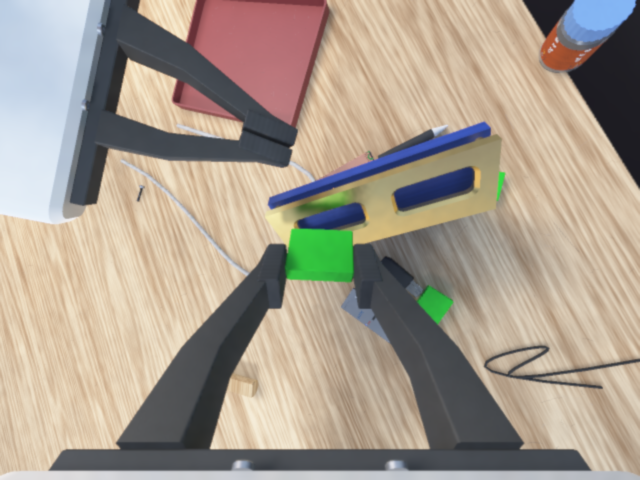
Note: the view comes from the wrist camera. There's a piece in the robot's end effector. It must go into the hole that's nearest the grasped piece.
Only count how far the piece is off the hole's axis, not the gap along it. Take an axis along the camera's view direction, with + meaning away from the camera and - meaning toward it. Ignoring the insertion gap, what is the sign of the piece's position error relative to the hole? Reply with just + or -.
-
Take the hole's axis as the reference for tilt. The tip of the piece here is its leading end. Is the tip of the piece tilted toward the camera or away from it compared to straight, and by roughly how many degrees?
Toward the camera, 5°
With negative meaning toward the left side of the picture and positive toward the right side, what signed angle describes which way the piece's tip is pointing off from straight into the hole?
+3°
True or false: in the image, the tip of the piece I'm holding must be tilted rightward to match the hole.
False
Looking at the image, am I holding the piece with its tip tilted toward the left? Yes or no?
No
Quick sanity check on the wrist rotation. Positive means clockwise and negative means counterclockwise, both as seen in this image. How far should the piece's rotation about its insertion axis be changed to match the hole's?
-23°
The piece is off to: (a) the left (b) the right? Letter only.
a
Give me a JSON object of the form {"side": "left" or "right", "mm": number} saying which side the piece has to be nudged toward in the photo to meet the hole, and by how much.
{"side": "right", "mm": 5.9}
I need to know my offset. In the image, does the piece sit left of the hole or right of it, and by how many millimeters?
Left of it, 5.9 mm
